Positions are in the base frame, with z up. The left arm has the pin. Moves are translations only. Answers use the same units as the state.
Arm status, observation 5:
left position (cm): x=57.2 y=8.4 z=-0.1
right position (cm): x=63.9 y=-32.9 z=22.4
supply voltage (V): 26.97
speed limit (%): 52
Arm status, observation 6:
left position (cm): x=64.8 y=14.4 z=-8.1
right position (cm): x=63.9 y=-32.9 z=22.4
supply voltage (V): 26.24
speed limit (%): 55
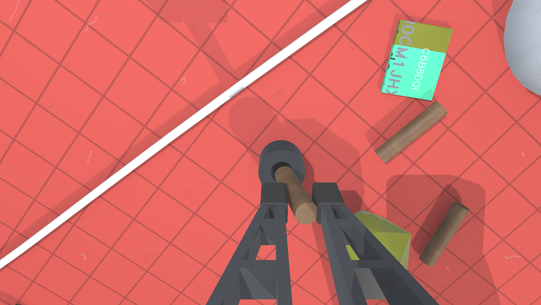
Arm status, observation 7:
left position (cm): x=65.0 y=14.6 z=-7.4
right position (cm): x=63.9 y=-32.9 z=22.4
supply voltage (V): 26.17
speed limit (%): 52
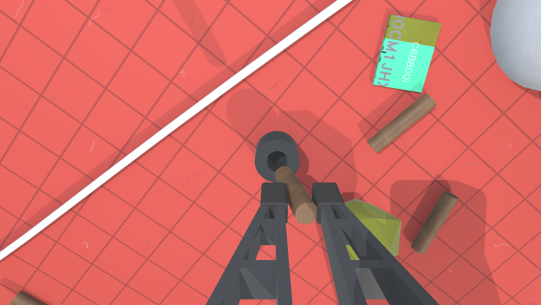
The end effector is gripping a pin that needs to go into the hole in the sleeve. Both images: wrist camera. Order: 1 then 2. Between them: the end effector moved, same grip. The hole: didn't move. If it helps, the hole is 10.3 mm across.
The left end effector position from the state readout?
x=65.0 y=14.6 z=-7.4
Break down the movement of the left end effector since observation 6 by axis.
x=0.2 y=0.2 z=0.7
